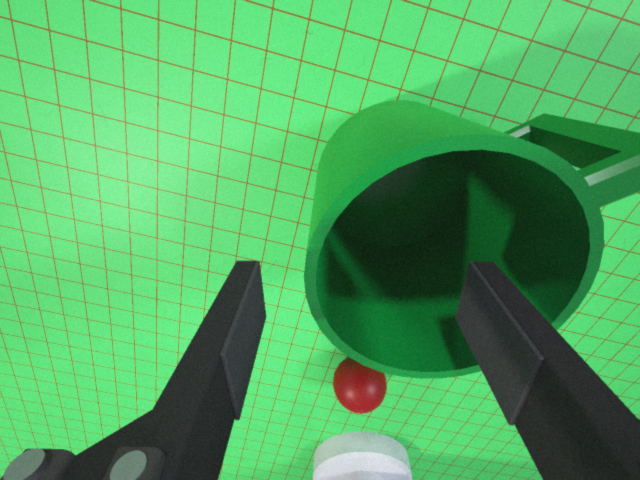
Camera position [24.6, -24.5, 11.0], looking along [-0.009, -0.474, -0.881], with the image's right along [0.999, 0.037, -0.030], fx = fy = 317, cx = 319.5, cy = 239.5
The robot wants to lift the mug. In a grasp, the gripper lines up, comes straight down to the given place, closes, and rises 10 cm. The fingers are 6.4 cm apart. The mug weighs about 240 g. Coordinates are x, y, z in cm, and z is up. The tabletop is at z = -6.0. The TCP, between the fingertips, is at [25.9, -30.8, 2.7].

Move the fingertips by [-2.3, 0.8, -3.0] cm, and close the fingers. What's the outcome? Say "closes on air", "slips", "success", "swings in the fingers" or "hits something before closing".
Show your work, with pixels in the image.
Open fingertips: [219, 225] and [380, 224]
Their height above the table: 5.6 cm
Way in: clear.
The fingers overlap it by 3.7 cm from their tips.
Width at the pads: 0.4 cm
Once gripped, the pads press on it about 10° from head-on.
Weight: about 240 g
Center of mass: [420, 204], 4.4 cm horizontally from the middle of where it's gripped
The pads can hold that.
Answer: success

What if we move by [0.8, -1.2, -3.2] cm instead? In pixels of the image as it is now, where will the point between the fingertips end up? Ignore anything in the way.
[372, 267]
